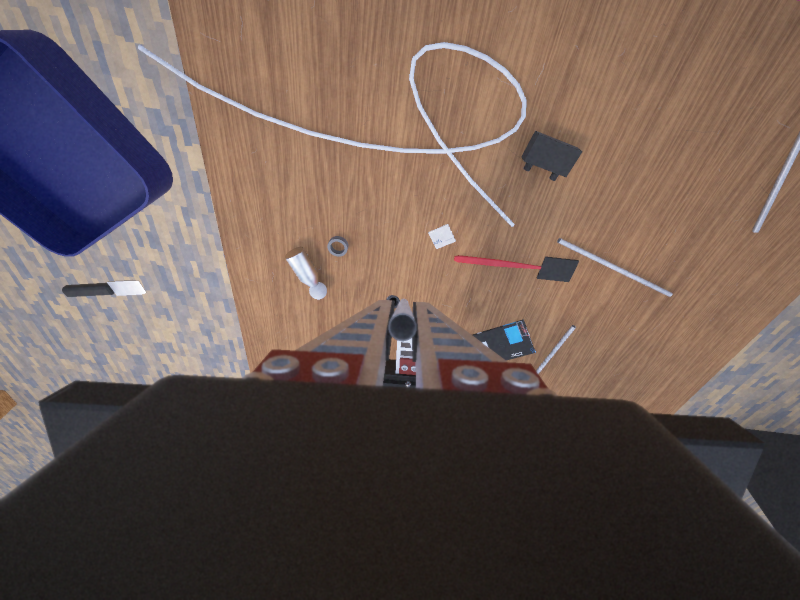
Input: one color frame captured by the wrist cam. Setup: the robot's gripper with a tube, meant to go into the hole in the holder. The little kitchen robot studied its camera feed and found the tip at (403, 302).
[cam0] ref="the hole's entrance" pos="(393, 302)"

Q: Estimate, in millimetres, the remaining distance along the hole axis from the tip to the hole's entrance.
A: Can't tell exactly from nearly end-on: about 0 to 19 mm. A look from the side would help.
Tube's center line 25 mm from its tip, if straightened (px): (406, 304)

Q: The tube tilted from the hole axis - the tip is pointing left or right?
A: Right

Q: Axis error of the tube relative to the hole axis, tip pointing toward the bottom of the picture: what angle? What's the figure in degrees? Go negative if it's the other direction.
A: -0.1
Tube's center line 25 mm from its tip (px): (403, 304)
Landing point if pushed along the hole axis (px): (402, 302)
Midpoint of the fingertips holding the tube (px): (403, 311)
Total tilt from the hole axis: 3.6°
